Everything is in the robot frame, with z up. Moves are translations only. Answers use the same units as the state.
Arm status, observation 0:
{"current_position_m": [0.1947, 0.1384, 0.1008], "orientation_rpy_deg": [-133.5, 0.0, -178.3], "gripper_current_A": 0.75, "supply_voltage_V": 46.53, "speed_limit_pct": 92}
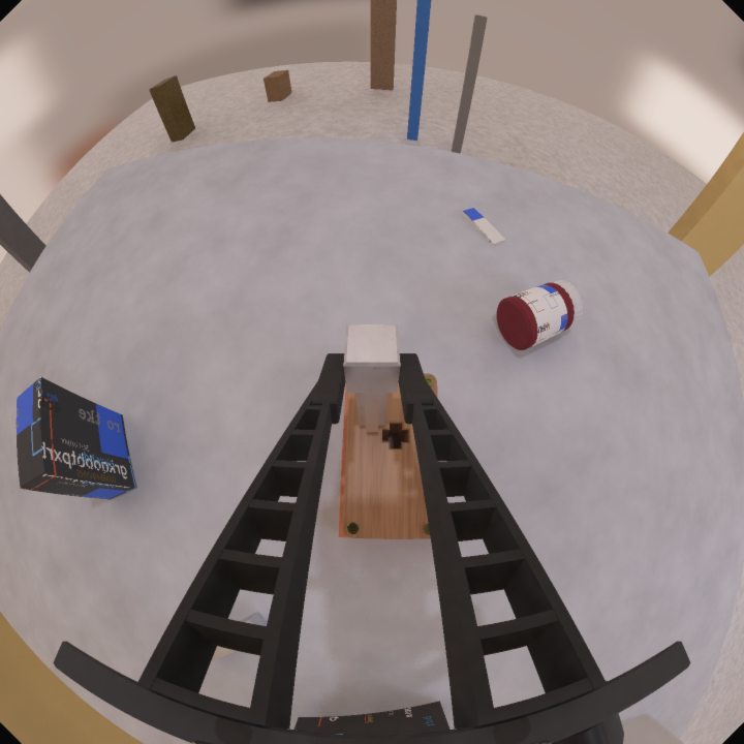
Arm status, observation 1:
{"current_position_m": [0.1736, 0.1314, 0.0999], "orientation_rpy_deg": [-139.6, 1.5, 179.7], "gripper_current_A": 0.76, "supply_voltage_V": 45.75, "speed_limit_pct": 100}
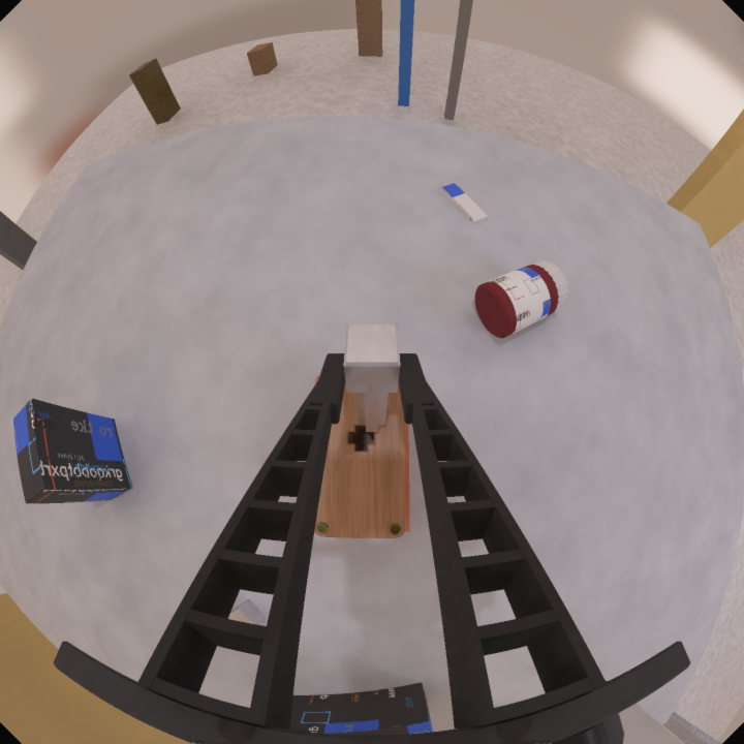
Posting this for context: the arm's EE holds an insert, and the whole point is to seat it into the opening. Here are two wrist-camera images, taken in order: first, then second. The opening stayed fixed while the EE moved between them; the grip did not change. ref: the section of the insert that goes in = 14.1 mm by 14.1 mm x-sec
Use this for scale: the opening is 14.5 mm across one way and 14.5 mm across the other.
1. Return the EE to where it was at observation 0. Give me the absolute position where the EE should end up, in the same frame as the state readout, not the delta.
[0.1947, 0.1384, 0.1008]

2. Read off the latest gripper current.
0.76 A
